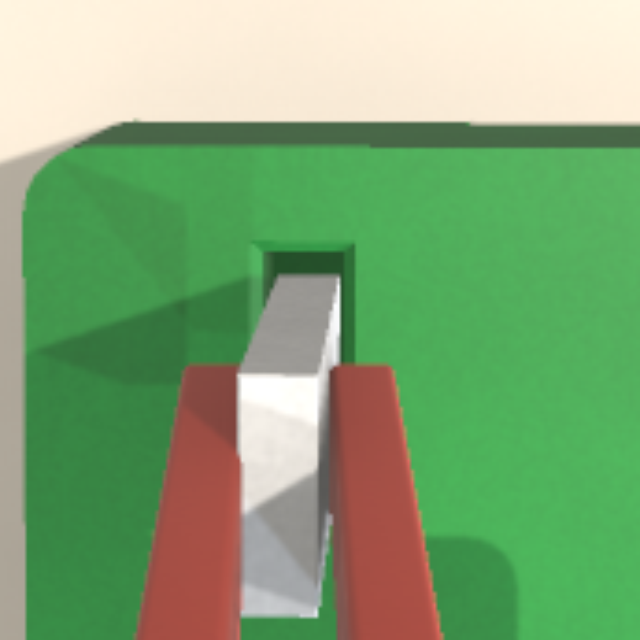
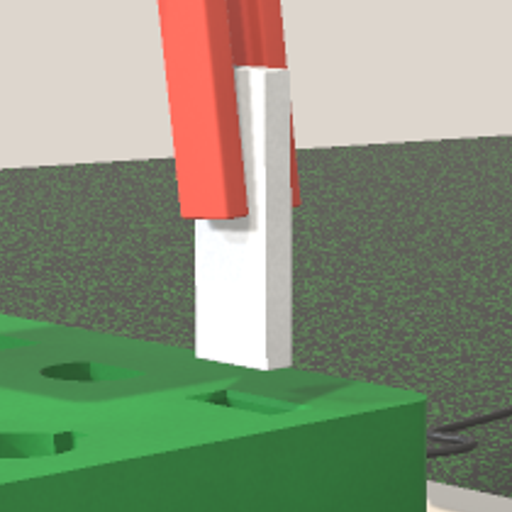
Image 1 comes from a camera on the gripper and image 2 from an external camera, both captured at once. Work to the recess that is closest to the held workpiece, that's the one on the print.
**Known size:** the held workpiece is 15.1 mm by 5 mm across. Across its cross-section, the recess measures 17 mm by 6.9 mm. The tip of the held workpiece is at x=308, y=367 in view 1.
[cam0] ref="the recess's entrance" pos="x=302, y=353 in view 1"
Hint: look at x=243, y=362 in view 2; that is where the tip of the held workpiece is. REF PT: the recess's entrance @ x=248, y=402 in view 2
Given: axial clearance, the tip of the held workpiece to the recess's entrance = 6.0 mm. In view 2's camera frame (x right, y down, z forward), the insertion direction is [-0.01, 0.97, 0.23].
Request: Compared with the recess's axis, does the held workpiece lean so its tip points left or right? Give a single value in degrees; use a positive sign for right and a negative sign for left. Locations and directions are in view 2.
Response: 0
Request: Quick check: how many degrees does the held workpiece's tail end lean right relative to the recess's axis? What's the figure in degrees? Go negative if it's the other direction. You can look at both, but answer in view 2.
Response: 0
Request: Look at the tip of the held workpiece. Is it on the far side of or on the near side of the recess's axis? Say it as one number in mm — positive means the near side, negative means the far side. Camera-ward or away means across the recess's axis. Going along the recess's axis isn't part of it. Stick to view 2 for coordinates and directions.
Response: 1
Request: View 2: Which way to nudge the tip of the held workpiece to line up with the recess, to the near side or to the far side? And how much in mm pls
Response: 1 mm to the far side
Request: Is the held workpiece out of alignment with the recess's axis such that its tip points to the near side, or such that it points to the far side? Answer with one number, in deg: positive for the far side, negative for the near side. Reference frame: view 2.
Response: 0
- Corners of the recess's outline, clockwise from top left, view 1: x=261, y=252, x=343, y=253, x=342, y=453, x=261, y=452
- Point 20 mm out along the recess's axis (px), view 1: x=290, y=401
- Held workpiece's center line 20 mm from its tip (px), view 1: x=296, y=418
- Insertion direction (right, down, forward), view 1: [0.05, -0.08, 1.00]
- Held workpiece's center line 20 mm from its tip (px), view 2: x=242, y=226
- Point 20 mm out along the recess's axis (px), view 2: x=246, y=267
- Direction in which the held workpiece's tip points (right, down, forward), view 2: [-0.02, 0.97, 0.23]
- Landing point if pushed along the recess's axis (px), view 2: x=244, y=402
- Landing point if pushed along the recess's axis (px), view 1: x=311, y=353
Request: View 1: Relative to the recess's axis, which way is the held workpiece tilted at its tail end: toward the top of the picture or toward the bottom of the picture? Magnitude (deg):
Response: 0 degrees
